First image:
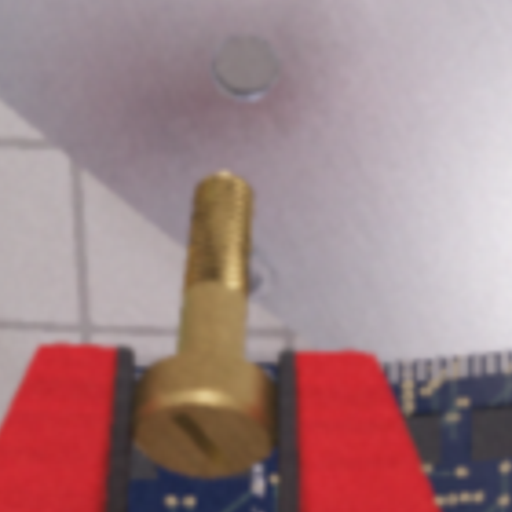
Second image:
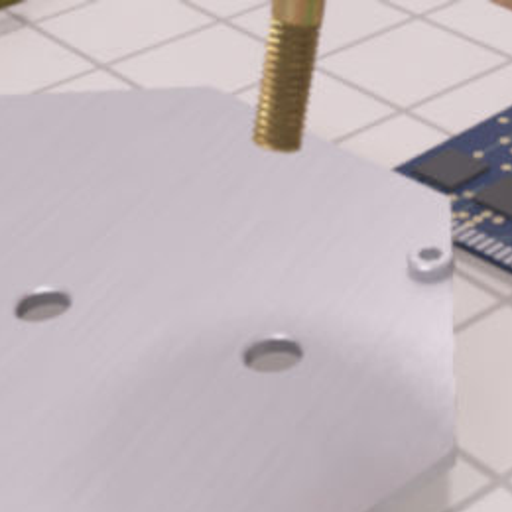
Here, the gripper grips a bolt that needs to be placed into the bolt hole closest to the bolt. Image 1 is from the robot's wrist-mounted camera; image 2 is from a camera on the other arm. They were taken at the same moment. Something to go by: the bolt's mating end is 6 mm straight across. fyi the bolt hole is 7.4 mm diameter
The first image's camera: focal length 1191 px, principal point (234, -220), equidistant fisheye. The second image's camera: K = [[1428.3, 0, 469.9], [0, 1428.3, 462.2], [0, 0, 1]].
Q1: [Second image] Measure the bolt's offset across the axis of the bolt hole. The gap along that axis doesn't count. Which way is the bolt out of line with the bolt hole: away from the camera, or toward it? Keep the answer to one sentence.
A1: It is out of line away from the camera.
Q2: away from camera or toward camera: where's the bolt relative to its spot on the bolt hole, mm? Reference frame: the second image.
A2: away from camera, 1.0 mm
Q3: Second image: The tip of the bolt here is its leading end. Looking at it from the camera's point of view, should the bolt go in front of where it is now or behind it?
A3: front
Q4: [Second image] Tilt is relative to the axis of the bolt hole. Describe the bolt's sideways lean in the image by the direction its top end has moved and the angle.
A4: Right, 17°
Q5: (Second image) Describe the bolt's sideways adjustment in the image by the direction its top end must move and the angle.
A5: Left, 17°
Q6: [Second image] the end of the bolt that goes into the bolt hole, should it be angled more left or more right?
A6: right
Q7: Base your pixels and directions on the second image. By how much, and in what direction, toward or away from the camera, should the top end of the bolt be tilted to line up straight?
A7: 9° toward the camera
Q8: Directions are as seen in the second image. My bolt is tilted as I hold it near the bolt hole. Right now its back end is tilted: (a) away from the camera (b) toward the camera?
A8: a
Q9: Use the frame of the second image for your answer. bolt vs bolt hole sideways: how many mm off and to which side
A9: 4.1 mm, right
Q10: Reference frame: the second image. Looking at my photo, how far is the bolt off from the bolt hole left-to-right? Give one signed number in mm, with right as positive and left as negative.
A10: +4.1 mm
